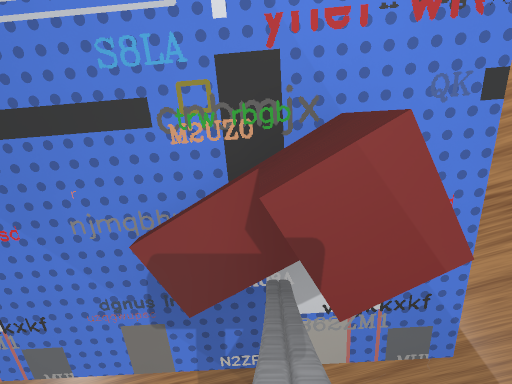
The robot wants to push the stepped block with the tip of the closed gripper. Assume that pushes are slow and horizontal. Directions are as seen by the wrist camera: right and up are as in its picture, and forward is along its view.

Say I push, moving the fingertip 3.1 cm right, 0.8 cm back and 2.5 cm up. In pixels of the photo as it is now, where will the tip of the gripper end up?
[339, 240]

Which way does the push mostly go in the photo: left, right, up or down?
right

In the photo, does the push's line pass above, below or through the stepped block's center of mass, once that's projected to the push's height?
Below it

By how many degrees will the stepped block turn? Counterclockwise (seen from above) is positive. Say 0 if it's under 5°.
15

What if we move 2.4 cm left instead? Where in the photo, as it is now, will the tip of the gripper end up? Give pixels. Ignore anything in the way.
[233, 284]

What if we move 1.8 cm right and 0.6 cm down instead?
[310, 295]

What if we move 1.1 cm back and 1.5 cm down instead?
[280, 323]

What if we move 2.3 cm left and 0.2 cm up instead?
[236, 279]

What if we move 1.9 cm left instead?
[242, 284]
